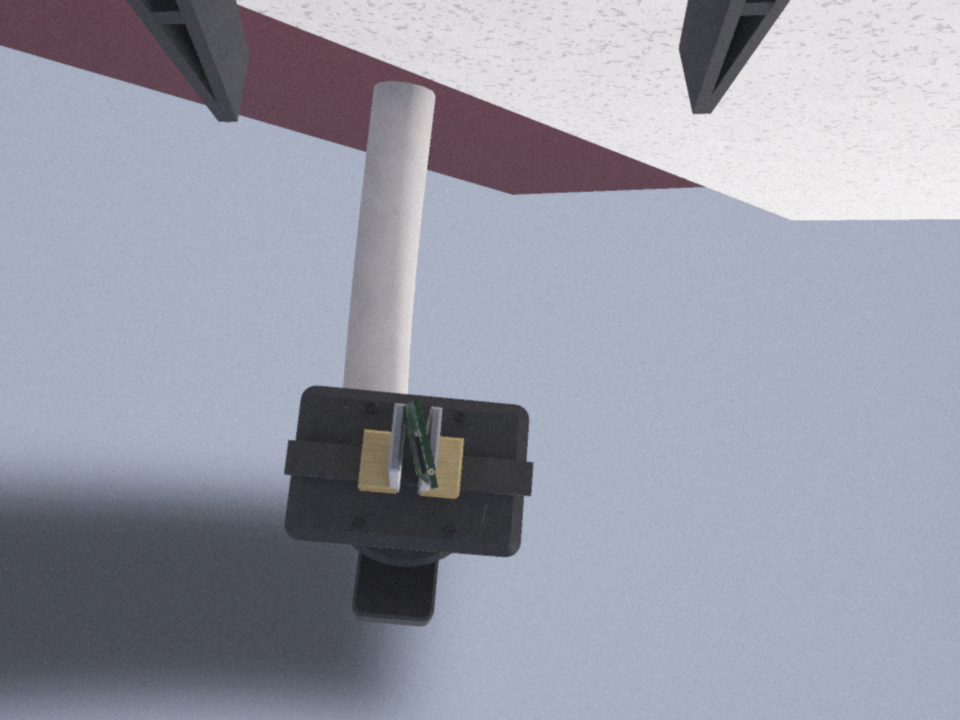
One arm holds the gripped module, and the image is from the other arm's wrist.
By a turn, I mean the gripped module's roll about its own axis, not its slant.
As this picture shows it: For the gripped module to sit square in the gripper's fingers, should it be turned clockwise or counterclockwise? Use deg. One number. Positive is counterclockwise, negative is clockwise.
-18
